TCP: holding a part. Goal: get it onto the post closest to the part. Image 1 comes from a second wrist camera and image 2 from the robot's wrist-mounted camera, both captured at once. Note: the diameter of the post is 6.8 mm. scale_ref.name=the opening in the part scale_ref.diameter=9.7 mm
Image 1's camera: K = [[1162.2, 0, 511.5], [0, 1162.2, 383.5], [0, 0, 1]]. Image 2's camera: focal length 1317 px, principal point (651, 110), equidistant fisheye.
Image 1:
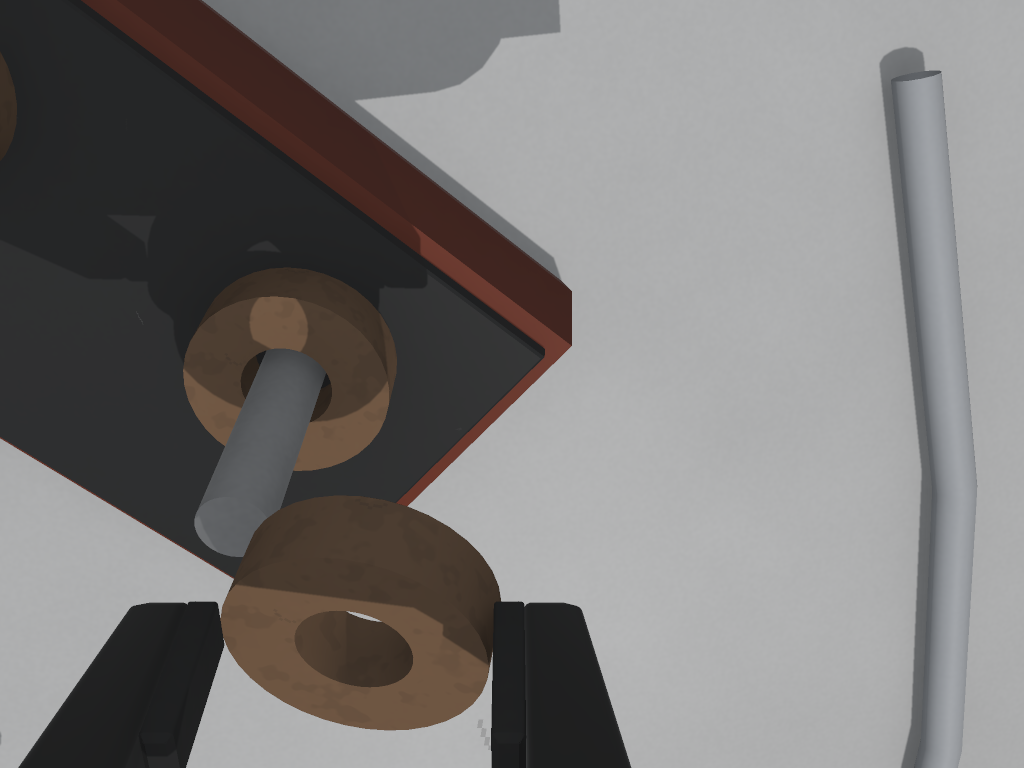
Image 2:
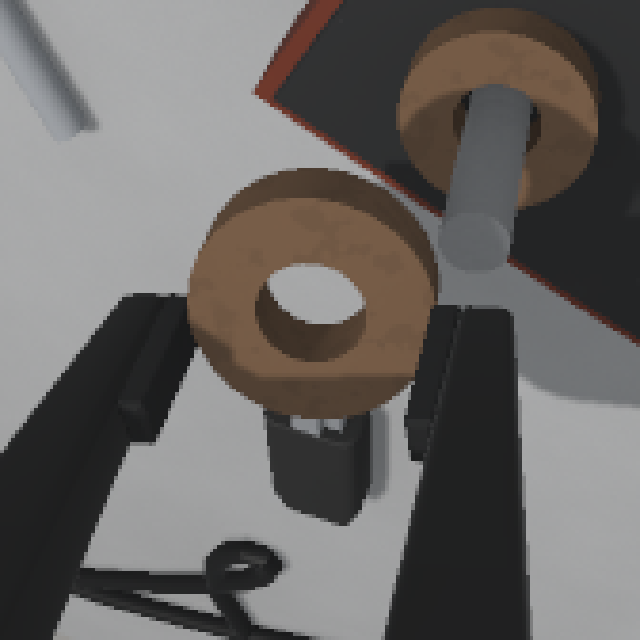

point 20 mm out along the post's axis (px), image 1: (166, 699)
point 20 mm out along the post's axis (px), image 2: (449, 381)
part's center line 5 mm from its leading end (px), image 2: (313, 304)
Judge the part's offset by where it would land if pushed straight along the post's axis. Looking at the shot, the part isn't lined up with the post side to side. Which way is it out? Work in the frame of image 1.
Right
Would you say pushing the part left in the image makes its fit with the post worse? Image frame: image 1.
No
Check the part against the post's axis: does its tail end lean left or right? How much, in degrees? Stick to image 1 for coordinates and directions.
left, 3°
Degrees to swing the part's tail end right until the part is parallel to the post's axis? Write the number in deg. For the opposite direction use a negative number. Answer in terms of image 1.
3
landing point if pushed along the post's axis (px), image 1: (383, 536)
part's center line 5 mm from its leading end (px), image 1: (359, 632)
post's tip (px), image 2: (474, 243)
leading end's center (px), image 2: (319, 277)
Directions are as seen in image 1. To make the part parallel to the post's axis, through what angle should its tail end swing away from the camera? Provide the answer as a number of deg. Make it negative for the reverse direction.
-9
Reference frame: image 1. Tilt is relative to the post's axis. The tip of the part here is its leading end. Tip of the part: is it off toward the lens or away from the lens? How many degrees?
Toward the lens, 9°
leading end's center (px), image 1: (373, 585)
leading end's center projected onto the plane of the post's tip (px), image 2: (333, 238)
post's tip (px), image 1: (232, 527)
